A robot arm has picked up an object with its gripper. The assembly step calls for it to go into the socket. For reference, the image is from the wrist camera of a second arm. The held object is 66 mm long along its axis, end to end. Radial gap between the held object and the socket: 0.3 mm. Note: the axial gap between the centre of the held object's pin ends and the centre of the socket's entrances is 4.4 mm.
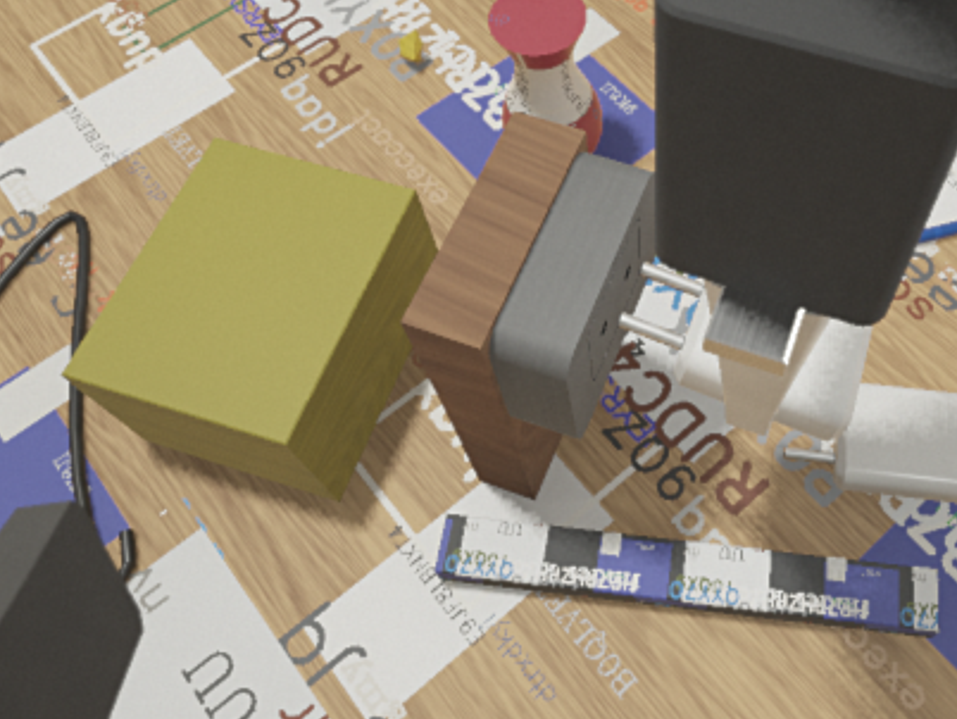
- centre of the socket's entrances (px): (615, 300)
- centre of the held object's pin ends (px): (630, 292)
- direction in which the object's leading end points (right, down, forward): [-0.93, -0.36, 0.03]
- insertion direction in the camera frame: [-0.94, -0.29, 0.17]
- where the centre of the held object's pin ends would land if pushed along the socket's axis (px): (615, 288)
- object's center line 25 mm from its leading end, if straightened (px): (716, 319)
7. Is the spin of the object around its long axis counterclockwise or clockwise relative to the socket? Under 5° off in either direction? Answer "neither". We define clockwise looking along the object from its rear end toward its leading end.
clockwise
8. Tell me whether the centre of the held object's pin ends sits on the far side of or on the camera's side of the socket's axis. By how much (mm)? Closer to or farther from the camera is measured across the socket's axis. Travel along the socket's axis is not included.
Hard to tell from this view: probably between 18.0 mm to the camera's side and 3.0 mm to the camera's side. I'd look again from closer, or from another side.
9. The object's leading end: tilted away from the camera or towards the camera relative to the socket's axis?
towards
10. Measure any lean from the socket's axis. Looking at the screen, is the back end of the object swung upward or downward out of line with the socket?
downward
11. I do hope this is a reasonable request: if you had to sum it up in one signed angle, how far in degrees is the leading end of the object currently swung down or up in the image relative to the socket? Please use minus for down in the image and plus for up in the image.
+4°
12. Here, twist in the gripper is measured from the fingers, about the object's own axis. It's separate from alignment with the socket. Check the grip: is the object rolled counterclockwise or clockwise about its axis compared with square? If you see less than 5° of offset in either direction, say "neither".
clockwise
